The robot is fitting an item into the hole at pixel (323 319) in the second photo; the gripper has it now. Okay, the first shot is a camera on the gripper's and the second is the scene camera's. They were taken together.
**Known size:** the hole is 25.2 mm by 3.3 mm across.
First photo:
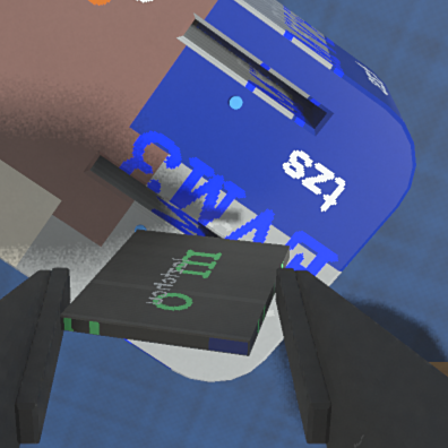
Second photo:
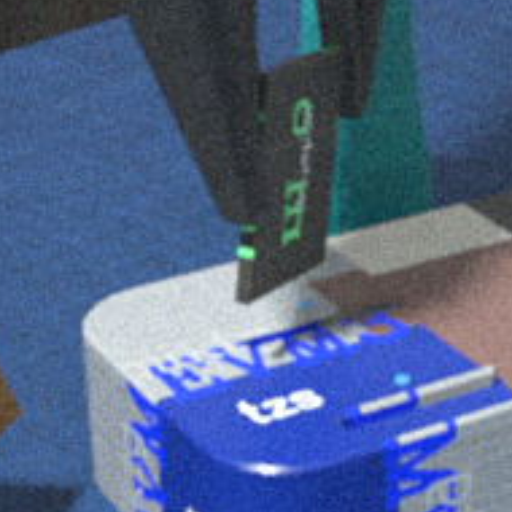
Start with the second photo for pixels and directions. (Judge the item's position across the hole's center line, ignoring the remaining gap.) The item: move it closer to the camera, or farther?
Farther
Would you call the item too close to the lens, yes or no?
Yes
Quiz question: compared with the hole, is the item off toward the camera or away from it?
Toward it
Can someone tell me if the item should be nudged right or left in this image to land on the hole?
It should be nudged right.
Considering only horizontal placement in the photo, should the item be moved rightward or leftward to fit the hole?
It should be moved rightward.
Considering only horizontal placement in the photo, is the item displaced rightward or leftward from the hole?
It's displaced leftward.
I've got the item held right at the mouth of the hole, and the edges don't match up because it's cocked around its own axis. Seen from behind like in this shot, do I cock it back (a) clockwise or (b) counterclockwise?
a
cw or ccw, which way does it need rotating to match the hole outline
cw
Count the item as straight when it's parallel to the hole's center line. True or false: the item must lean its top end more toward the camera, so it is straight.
True
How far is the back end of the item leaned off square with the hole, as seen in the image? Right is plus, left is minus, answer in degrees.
6.3°
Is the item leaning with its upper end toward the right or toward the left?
Its upper end is leaning toward the right.
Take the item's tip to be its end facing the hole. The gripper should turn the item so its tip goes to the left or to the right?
So the tip goes to the right.
